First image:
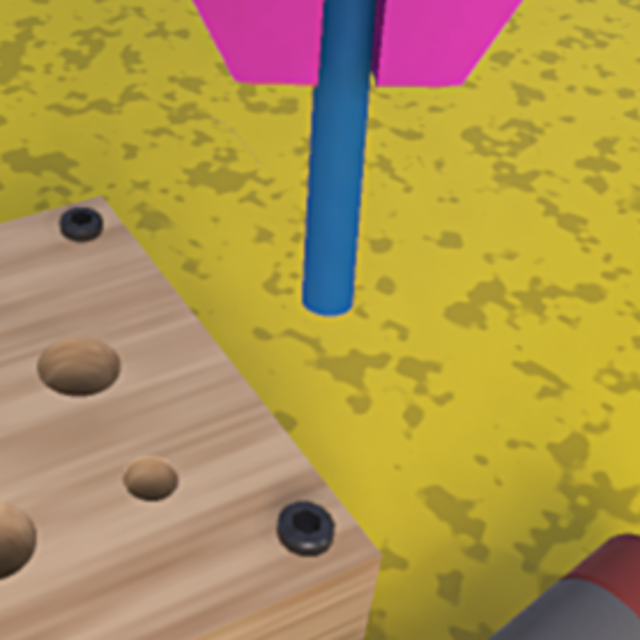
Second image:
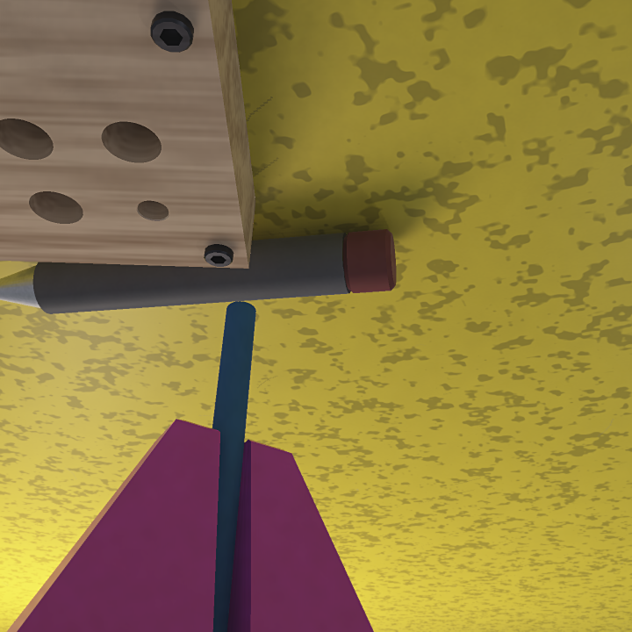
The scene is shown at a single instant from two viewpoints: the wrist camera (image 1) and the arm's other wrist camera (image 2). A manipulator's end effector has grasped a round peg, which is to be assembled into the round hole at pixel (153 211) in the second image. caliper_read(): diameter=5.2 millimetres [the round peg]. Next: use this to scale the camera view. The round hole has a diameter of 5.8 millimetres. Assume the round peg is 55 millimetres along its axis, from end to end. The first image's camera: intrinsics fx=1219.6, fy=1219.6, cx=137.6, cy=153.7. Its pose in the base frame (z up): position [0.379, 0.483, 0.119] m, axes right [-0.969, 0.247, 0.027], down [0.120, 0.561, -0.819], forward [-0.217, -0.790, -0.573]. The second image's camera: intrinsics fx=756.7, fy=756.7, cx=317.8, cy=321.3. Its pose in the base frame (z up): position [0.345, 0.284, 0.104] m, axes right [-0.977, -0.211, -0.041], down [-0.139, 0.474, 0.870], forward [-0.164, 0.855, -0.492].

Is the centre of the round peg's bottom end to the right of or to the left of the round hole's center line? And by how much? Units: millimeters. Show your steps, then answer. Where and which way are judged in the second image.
Tip at (241, 310), round hole at (153, 211)
Gap along the axis ≈ 19.6 mm
Pushed straight in, it lands at (250, 220)
Its miss has a component of 98.1 px to the right
Scale that way ≈ 5.42 px/mm
Offset = 98.1 / 5.42 = 18.1 mm
Final answer: right, 18.1 mm

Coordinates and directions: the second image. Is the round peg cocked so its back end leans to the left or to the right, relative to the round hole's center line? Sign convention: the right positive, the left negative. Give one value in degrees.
-1

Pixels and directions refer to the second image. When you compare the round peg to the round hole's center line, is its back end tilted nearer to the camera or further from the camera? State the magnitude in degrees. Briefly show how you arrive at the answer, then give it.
If it were straight, the round peg would be seen about 60° from end-on
It's seen about 52° from end-on
Its back end leans 60 - 52 = 8° nearer to the camera, so its tip points further from the camera
Final answer: nearer, 8°
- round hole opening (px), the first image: (150, 478)
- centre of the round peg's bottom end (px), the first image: (327, 301)
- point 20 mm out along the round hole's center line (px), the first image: (157, 338)
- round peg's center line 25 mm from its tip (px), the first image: (342, 72)
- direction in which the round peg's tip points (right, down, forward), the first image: [0.02, 0.89, 0.46]
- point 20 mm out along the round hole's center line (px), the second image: (135, 303)
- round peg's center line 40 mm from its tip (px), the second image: (218, 530)
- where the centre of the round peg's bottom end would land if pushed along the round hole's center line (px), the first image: (306, 435)
